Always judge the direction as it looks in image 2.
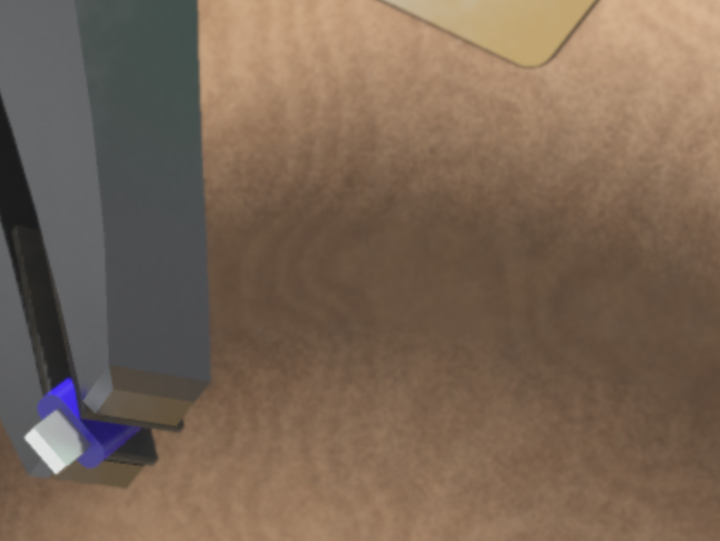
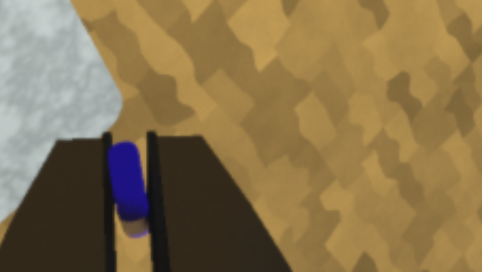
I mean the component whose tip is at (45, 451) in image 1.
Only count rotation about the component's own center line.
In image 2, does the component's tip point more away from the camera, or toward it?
away
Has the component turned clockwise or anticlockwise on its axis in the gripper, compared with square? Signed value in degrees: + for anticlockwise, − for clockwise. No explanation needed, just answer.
8
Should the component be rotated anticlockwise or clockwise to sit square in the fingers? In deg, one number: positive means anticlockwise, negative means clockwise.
-8
